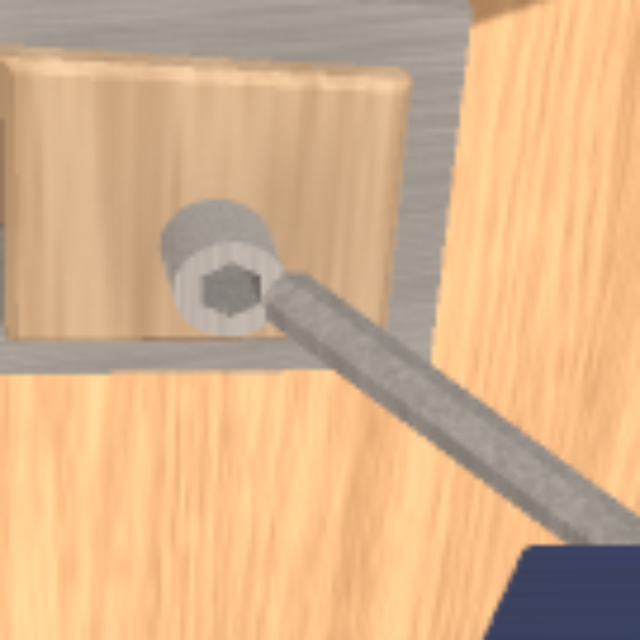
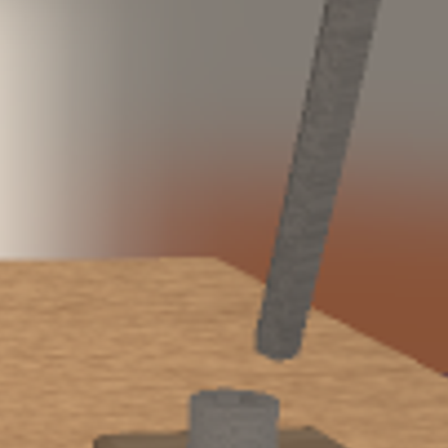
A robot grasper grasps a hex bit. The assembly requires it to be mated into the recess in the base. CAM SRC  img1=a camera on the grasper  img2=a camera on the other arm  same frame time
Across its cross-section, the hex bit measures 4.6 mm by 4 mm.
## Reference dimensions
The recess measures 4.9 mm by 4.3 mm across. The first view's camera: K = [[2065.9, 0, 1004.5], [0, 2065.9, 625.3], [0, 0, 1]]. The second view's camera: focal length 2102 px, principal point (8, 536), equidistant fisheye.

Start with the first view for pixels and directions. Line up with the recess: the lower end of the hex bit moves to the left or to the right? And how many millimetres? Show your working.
Tip at (283, 294), recess at (231, 290)
Gap along the axis ≈ 5.3 mm
Pushed straight in, it lands at (270, 258)
Its miss has a component of 47.6 px to the right
Scale that way ≈ 13.61 px/mm
Offset = 47.6 / 13.61 = 3.5 mm
Answer: left, 3.5 mm

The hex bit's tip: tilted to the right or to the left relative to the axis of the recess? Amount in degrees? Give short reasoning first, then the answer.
Tip at (283, 294)
30 mm back along its center line: (572, 507)
If it were straight, that would be at (372, 537)
The difference has a component of 204.5 px to the right
At about 15.04 px/mm, that's 204.5 / 15.04 = 13.6 mm
Its rear end leans asin(13.6 / 30) = 27° that way, so its tip points to the left
Answer: left, 27°

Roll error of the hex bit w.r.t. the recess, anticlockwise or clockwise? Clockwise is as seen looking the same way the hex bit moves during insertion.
anticlockwise

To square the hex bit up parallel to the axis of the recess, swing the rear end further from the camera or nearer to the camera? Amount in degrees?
nearer, 13°

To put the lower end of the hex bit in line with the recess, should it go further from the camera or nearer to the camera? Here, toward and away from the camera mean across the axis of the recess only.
further

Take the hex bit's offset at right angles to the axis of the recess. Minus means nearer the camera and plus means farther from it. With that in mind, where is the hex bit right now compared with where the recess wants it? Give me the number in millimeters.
-1.8 mm
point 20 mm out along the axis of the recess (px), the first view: (281, 440)
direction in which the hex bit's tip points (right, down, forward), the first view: [-0.78, -0.55, 0.29]
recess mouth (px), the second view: (234, 398)
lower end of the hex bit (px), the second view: (276, 348)
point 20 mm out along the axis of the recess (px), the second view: (243, 185)
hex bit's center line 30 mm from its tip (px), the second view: (336, 76)
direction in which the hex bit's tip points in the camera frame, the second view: [-0.09, 0.69, 0.72]
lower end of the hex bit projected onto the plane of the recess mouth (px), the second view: (273, 404)

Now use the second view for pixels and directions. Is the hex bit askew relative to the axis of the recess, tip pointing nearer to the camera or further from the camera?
further

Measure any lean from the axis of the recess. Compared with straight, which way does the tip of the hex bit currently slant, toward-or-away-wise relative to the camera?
Away from the camera
